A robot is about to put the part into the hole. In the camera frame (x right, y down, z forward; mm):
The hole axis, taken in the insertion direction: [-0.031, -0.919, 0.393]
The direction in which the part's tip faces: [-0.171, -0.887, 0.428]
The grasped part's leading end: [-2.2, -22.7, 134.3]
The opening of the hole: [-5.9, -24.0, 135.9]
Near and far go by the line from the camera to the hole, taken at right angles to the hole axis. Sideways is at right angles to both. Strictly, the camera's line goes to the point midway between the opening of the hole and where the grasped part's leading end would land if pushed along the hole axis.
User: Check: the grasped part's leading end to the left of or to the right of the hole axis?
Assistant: right
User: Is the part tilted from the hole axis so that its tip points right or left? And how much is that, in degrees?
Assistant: 8° left
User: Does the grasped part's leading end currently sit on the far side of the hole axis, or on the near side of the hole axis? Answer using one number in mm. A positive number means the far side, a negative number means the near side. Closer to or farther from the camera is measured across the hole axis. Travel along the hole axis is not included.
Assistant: -1.0
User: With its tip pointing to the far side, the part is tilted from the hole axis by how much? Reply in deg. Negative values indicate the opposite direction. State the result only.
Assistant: +3
